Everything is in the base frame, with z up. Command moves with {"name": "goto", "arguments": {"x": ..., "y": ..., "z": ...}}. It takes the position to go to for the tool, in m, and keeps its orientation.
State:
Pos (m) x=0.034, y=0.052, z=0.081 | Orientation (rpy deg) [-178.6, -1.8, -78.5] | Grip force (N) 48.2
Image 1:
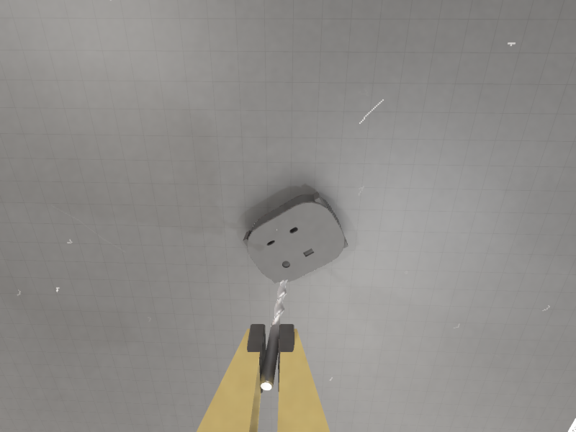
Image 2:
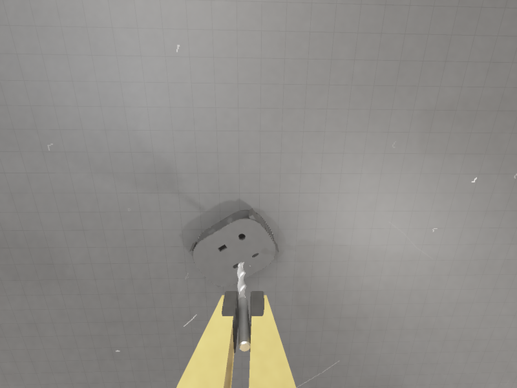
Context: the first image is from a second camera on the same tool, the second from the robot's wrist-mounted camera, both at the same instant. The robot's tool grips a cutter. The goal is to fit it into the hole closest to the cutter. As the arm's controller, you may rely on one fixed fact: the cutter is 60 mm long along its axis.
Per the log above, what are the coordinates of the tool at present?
x=0.034, y=0.052, z=0.081
